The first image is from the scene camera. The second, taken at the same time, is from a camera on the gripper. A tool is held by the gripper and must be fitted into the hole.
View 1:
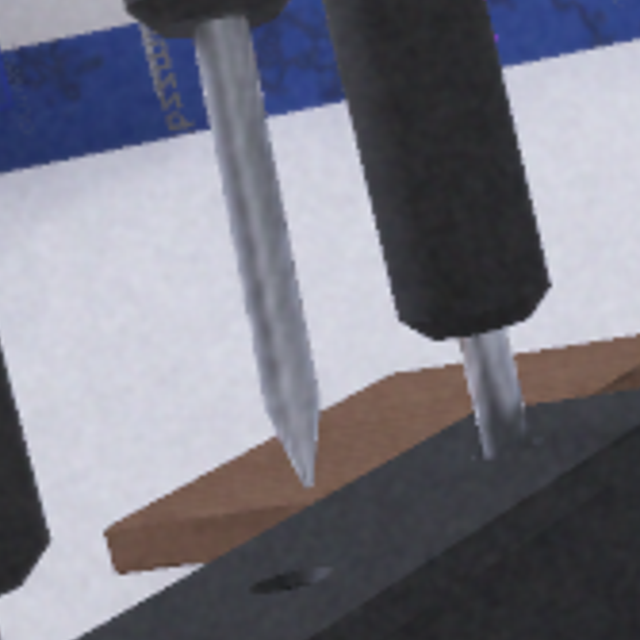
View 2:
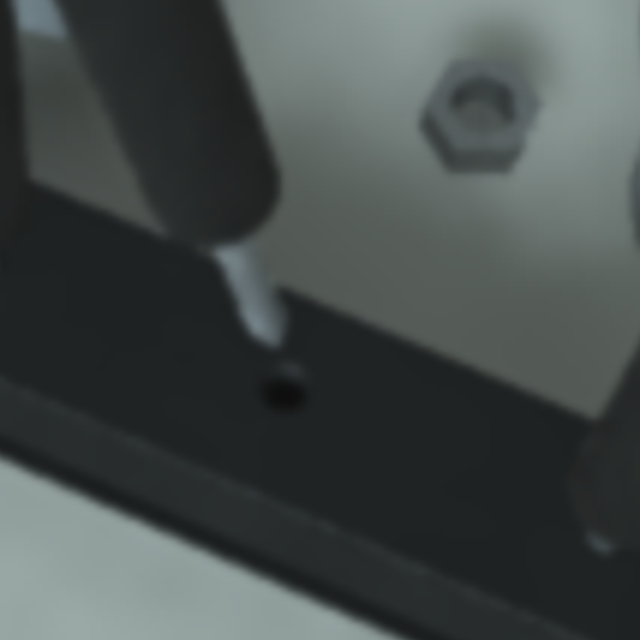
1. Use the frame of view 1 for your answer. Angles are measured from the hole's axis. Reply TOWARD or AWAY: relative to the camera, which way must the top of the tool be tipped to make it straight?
TOWARD
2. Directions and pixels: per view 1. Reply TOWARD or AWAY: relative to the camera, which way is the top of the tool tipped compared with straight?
AWAY
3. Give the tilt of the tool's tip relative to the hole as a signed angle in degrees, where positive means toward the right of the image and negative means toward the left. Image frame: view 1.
-3°
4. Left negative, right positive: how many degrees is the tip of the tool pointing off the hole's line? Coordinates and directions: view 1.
-3°
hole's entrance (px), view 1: (290, 580)
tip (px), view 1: (308, 487)
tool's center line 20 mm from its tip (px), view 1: (255, 210)
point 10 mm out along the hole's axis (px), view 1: (256, 444)
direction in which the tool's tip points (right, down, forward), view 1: [0.20, 0.98, -0.06]
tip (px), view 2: (277, 344)
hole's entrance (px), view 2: (285, 388)
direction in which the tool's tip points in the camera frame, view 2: [0.22, 0.44, 0.87]
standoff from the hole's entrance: 6 mm
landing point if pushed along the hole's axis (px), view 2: (273, 366)
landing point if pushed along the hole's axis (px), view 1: (328, 568)
